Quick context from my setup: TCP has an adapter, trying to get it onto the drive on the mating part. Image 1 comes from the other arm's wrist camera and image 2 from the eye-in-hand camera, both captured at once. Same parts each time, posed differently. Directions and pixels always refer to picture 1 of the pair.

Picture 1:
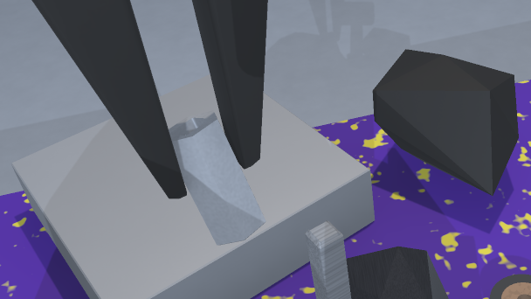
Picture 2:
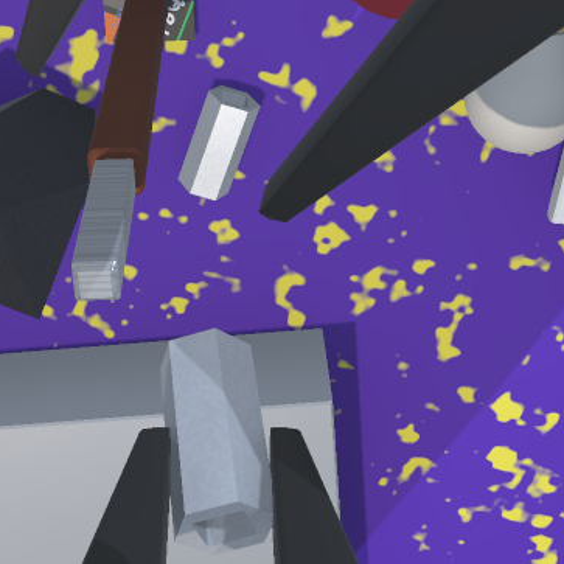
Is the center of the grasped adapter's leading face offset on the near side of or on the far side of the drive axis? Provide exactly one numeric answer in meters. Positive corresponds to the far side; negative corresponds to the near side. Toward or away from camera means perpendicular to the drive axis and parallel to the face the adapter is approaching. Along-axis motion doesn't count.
0.005
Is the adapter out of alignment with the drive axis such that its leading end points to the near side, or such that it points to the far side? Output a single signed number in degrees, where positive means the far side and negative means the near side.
-15
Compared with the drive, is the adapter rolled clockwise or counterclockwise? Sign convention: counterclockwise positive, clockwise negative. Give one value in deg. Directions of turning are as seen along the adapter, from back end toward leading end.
16
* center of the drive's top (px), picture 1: (323, 231)
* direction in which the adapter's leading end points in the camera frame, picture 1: [0.34, 0.85, 0.39]

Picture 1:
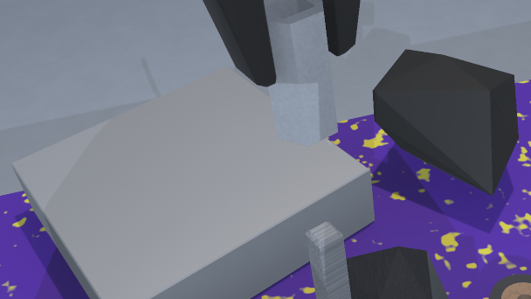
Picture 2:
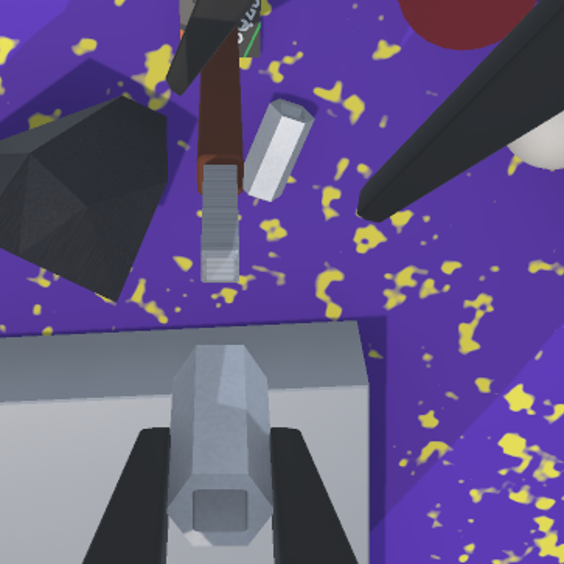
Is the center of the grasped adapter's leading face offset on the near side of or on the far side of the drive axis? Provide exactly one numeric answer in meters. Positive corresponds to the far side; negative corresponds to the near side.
0.000
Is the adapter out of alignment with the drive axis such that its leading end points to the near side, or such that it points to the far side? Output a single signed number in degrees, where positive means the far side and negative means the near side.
0
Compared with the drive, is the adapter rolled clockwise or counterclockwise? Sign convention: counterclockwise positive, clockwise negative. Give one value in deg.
0
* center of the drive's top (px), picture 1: (323, 231)
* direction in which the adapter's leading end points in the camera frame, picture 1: [0.09, 0.79, 0.60]

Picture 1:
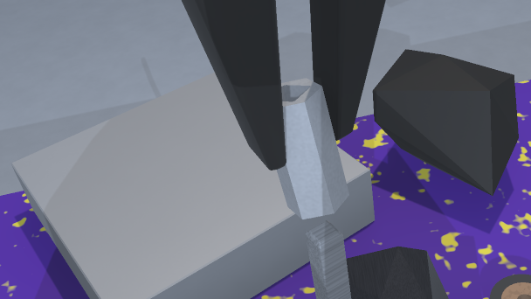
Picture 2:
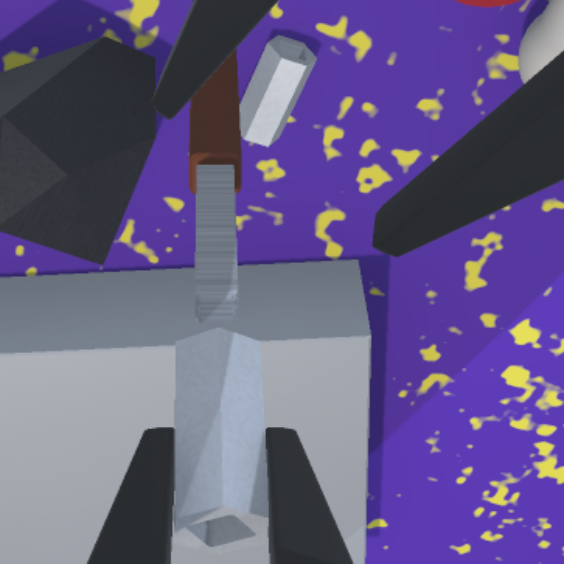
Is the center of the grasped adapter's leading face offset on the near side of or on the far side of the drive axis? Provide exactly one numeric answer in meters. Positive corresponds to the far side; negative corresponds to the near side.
0.000
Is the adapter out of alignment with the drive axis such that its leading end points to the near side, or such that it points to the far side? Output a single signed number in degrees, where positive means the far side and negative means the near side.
-10
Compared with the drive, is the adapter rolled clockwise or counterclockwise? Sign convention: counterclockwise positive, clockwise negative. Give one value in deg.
28
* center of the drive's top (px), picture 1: (323, 231)
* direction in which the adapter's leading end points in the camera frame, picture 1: [0.21, 0.86, 0.46]
